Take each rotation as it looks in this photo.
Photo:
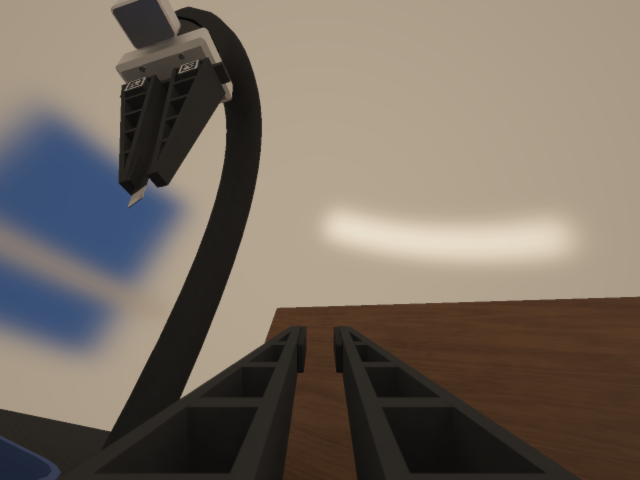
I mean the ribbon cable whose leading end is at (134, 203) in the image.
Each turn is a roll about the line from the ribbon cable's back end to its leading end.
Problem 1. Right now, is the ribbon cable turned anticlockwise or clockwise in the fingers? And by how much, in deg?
Anticlockwise, 18°
